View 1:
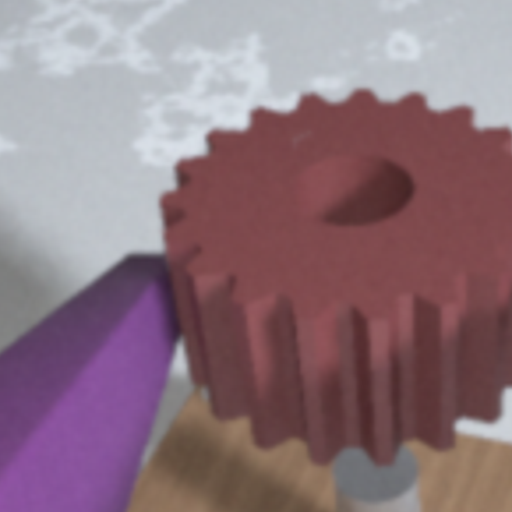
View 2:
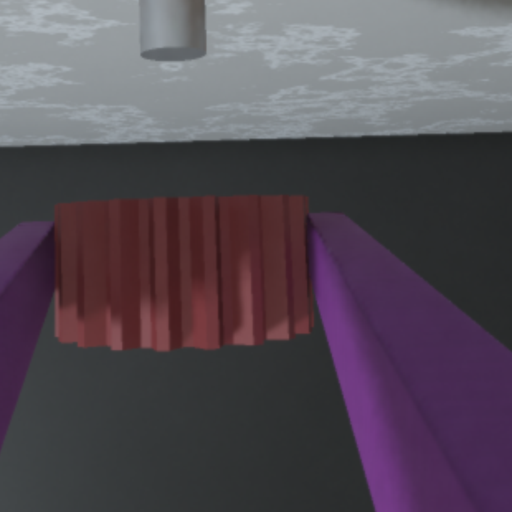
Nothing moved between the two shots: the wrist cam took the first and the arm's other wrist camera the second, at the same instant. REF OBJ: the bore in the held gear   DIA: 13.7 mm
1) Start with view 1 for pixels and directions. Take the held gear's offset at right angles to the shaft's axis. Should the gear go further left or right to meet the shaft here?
right
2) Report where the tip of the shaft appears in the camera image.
[375, 469]
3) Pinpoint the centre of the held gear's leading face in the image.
[361, 332]
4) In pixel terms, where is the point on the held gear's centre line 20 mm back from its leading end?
[354, 203]
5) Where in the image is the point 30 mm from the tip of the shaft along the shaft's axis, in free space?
[366, 312]
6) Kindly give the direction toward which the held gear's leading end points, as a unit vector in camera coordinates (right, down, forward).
[0.03, 0.85, 0.53]
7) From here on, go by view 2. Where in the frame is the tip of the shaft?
[173, 54]
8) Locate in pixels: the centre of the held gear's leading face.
[181, 201]
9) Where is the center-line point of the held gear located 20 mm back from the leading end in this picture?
[185, 317]
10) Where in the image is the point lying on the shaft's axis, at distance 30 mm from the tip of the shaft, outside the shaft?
[178, 221]
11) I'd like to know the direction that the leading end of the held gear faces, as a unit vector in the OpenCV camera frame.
[-0.03, -0.99, 0.13]
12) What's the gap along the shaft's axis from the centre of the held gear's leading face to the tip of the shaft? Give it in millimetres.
26.4 mm
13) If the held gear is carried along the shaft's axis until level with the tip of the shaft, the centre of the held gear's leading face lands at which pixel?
[177, 54]
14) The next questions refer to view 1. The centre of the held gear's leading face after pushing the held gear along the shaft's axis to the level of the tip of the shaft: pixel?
[370, 468]
